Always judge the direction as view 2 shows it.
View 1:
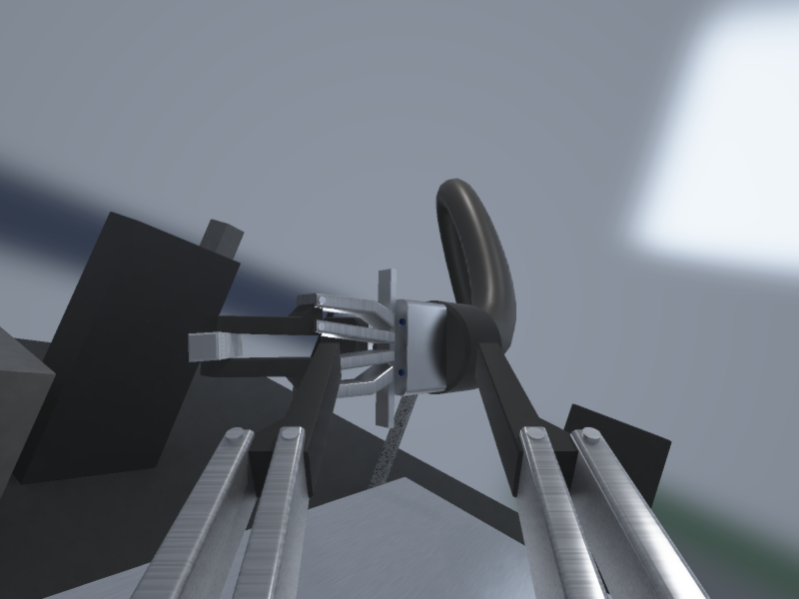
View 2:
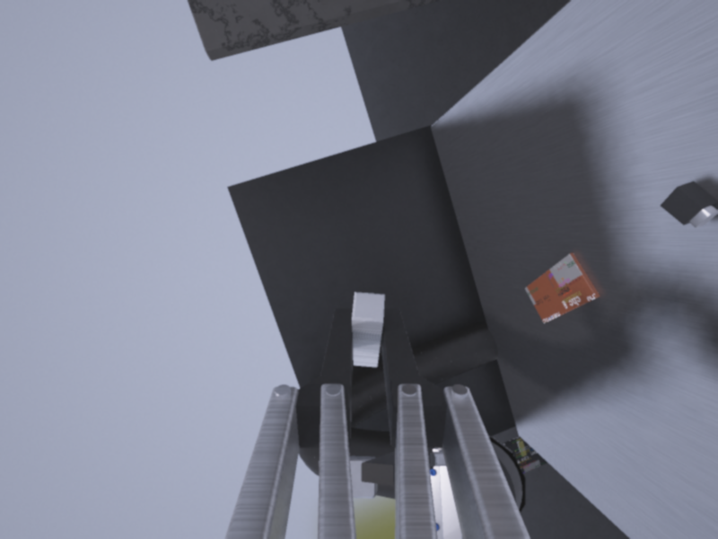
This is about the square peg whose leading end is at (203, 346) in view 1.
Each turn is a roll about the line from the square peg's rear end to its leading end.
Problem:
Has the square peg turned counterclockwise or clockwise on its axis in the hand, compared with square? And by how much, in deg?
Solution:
clockwise, 5°
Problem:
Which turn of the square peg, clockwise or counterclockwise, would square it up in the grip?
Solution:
counterclockwise
